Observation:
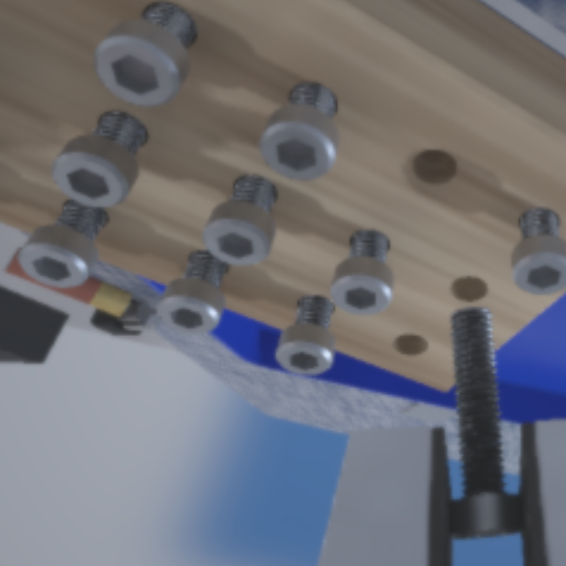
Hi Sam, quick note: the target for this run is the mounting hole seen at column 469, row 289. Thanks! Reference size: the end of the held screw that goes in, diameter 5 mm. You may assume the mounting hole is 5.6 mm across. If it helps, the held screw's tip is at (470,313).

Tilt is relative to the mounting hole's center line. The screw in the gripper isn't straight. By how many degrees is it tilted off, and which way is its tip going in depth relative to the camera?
20°, tip toward the camera
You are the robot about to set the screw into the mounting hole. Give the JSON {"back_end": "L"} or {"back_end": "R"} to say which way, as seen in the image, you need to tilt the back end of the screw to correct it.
{"back_end": "L"}
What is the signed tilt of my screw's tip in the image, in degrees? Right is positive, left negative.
-5°
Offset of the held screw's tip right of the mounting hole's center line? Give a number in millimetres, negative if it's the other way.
0
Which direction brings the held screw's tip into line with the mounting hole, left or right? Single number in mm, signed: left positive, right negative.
0
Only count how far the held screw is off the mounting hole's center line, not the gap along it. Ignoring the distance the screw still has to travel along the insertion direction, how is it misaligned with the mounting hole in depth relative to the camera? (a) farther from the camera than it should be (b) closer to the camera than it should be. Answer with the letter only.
b
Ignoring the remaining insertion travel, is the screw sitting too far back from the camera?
No.
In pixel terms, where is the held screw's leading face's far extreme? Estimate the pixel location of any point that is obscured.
(469,319)
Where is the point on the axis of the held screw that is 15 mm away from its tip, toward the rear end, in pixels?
(481,447)
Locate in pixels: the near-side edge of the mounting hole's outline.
(469,276)
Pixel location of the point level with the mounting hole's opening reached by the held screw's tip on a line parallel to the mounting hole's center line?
(472,223)
